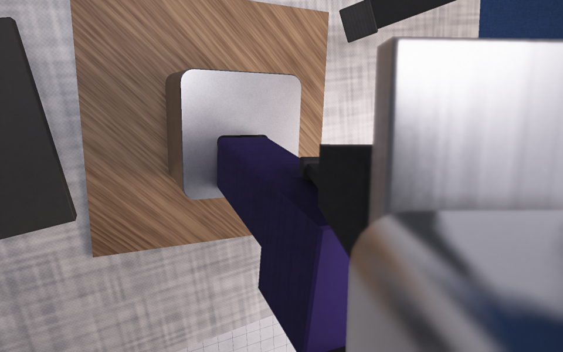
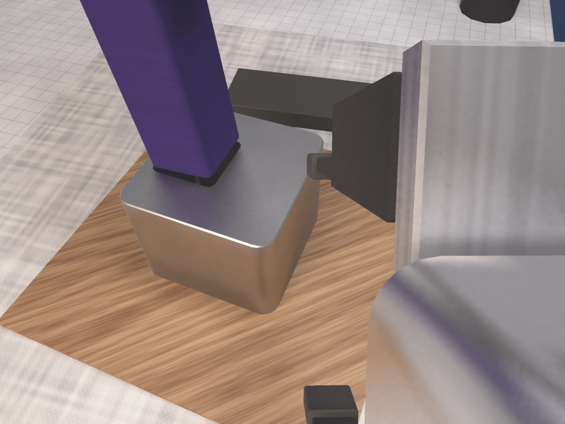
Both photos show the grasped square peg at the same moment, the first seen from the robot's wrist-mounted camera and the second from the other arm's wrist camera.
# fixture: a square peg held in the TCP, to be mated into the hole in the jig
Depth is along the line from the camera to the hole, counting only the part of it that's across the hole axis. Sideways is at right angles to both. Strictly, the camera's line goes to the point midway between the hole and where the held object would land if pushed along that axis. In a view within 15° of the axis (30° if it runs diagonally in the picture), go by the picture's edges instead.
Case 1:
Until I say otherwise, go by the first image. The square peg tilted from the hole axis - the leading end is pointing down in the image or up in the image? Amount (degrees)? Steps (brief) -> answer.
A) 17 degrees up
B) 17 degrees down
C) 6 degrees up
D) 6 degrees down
Leading end at (243, 162)
50 mm back along its center line: (271, 189)
If it were straight, that would be at (272, 179)
The difference has a component of 9.3 px down in the image
At about 1.8 px/mm, that's 9.3 / 1.8 = 5.2 mm
Its rear end leans asin(5.2 / 50) = 6° that way, so its leading end points up in the image
Answer: C
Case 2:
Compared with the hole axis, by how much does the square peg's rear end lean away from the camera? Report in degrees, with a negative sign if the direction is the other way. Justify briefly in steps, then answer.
If it were straight, the square peg would be seen about 22° from end-on
It's seen about 26° from end-on
Its rear end leans 26 - 22 = 4° away from the camera, so its leading end points towards the camera
Answer: 4
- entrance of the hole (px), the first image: (243, 161)
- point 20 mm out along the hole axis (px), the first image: (253, 167)
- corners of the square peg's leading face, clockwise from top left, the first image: (219, 139), (267, 138), (264, 184), (218, 187)
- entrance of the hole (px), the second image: (197, 155)
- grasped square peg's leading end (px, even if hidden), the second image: (197, 151)
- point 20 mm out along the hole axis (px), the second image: (191, 126)
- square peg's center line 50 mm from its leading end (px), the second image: (168, 66)
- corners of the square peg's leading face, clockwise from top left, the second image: (186, 127), (238, 137), (209, 178), (154, 166)
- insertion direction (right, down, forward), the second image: [0.01, 0.63, 0.77]
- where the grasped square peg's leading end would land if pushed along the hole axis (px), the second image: (198, 154)
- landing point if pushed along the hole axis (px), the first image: (242, 162)
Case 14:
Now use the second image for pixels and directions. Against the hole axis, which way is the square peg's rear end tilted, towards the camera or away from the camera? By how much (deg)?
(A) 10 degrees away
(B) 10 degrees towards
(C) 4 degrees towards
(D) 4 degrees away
D
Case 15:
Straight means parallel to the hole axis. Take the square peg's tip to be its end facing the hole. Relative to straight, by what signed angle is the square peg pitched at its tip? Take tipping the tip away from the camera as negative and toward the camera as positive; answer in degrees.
+4°
